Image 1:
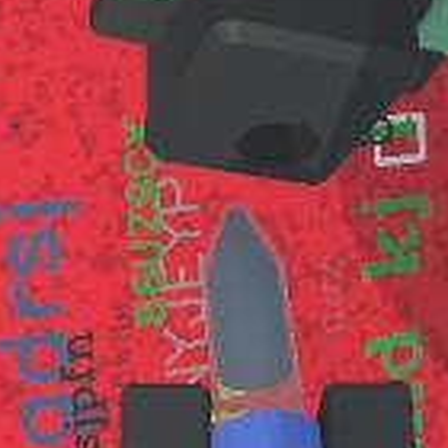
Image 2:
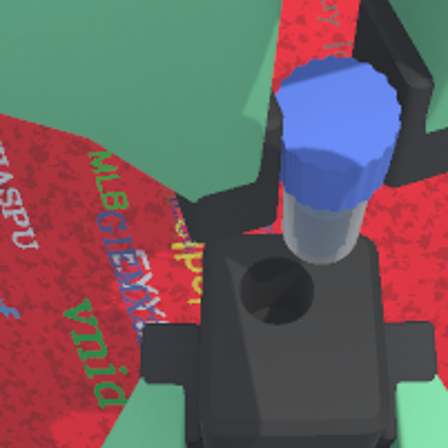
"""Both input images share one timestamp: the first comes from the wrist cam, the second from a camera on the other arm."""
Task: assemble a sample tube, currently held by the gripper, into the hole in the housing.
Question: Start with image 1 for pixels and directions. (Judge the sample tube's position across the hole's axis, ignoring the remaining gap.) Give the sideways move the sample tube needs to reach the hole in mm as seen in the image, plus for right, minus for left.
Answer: +4.8 mm
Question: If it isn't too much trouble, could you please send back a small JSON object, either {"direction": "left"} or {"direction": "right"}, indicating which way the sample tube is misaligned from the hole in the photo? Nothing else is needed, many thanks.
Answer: {"direction": "left"}
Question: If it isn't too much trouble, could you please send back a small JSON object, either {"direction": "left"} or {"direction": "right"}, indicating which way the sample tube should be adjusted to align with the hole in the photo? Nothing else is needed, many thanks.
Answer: {"direction": "right"}
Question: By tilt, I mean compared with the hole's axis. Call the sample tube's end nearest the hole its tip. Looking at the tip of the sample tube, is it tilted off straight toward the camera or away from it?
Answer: Away
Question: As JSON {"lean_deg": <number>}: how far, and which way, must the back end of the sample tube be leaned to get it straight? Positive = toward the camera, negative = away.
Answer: {"lean_deg": -8}
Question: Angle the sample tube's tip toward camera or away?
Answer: toward
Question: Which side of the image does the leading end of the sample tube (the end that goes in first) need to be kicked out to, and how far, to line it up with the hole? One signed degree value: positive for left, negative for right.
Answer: -5°
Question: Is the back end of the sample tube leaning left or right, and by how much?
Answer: Right, 5°
